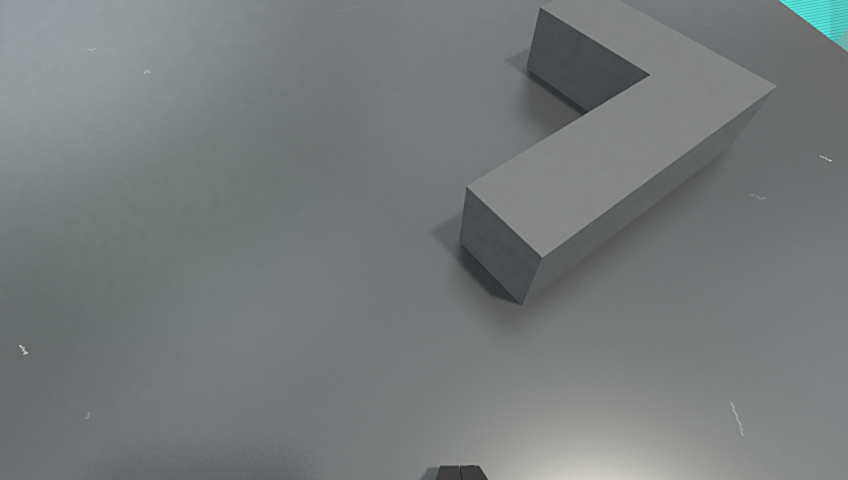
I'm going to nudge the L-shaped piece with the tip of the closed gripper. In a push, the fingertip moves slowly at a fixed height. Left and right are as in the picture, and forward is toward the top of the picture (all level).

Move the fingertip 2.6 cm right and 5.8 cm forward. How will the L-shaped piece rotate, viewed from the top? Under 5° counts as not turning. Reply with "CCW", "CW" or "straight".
straight

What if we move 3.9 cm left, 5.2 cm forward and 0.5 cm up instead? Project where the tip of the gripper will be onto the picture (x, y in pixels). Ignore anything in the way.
[317, 270]

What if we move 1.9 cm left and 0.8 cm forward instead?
[381, 436]

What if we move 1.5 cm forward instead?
[457, 410]
